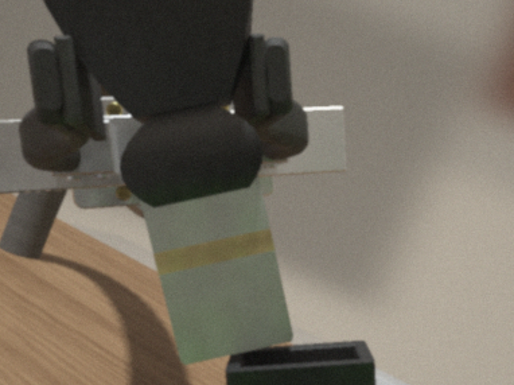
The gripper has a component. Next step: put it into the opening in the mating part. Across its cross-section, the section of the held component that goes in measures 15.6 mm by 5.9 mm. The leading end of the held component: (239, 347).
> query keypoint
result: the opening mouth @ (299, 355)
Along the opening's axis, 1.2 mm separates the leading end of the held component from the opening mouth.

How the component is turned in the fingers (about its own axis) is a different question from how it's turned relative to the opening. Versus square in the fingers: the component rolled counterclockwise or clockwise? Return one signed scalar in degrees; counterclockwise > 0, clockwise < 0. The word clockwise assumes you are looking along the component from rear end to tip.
-9
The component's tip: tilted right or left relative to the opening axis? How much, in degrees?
Right, 8°
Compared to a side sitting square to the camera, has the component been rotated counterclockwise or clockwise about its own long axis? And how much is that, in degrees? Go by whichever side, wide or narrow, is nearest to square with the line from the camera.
Clockwise, 6°
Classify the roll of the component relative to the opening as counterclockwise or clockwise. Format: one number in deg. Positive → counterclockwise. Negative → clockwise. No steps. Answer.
3
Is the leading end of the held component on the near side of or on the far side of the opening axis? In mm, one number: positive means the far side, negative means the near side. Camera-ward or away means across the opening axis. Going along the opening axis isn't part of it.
2
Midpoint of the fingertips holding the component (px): (167, 76)
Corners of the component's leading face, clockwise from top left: (190, 352), (289, 330), (291, 341), (184, 365)
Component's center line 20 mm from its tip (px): (206, 207)
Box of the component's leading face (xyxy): [184, 330, 291, 365]
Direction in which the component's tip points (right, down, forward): [0.21, 0.97, 0.15]
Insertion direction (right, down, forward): [0.07, 0.99, 0.15]
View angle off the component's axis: 75°
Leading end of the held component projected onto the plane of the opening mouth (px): (240, 355)
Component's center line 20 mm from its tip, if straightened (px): (226, 205)
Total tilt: 8°
